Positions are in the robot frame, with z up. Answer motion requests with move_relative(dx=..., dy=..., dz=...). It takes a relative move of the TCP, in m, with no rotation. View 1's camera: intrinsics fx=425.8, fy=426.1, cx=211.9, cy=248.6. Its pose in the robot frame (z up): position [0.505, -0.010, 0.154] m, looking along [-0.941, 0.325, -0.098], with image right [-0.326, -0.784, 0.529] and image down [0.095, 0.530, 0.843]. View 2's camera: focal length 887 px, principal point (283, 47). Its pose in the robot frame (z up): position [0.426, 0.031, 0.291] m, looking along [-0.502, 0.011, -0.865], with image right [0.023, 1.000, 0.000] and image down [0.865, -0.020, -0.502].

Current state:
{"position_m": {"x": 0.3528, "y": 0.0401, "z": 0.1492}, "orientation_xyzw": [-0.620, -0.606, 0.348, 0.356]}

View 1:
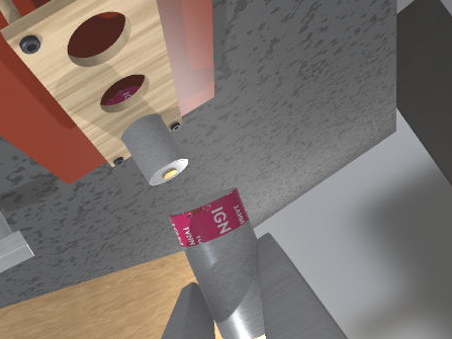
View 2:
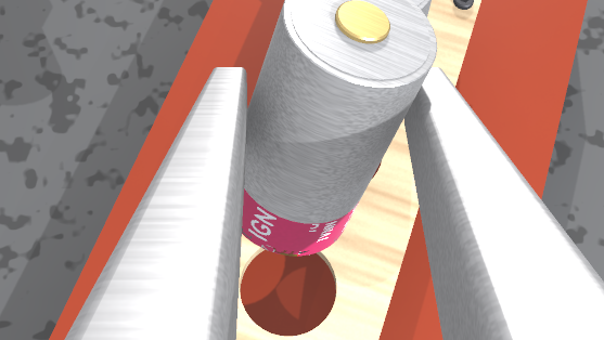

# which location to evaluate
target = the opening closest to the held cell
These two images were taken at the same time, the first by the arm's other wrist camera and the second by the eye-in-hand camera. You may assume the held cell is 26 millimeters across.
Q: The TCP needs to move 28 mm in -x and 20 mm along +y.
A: move_relative(dx=-0.0280, dy=0.0200, dz=0.0000)

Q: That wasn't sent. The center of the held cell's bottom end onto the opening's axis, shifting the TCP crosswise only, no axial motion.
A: move_relative(dx=-0.0022, dy=0.0009, dz=0.0000)
